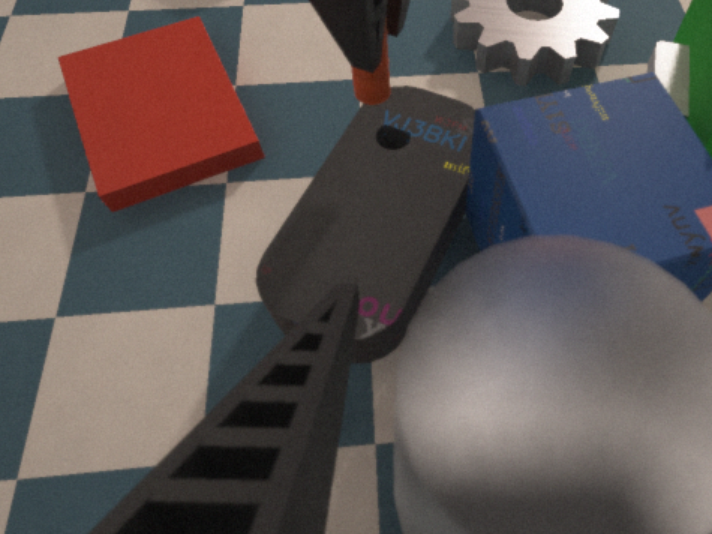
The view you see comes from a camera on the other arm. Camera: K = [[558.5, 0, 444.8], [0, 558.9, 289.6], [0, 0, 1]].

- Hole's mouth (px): (393, 136)
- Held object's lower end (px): (372, 92)
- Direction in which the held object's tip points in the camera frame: [-0.04, 0.49, 0.87]
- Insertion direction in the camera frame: [-0.02, 0.46, 0.89]
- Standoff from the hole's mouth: 12.2 mm
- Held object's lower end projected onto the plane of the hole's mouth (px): (377, 131)

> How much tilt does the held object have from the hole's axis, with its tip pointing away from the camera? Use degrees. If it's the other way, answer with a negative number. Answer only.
-2

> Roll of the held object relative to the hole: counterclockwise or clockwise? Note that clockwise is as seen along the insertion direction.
Counterclockwise

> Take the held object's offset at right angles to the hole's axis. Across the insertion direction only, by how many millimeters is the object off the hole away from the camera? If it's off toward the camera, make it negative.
+2.0 mm

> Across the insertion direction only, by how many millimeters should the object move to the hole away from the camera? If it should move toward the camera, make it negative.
-2.0 mm

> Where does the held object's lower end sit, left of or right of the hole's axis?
Left

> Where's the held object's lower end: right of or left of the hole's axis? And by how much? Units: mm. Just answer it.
Left, 3.8 mm

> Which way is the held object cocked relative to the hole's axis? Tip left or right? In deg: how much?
Left, 1°
